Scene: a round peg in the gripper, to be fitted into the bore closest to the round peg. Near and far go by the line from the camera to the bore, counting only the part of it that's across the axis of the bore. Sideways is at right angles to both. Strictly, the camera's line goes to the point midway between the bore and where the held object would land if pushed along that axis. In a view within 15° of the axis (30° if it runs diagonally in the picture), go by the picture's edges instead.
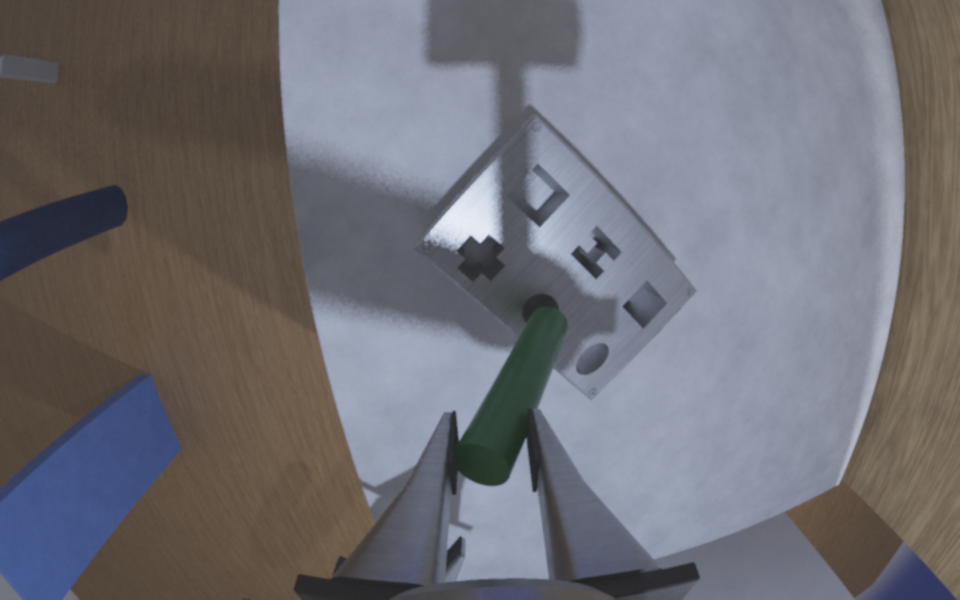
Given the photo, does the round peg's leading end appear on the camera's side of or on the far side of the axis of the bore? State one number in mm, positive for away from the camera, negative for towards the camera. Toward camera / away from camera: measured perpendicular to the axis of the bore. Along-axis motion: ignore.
3
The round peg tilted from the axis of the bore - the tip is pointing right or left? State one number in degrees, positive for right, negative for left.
25
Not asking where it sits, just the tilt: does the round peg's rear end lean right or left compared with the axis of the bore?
Left
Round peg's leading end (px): (548, 324)
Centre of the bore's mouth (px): (540, 311)
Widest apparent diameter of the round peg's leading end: 39 px
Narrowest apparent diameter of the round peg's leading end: 34 px
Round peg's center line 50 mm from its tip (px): (524, 377)
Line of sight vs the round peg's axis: 31°
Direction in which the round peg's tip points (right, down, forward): [0.36, -0.42, 0.84]
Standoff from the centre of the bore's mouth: 14 mm
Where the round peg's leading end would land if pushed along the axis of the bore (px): (543, 315)
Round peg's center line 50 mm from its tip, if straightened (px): (571, 363)
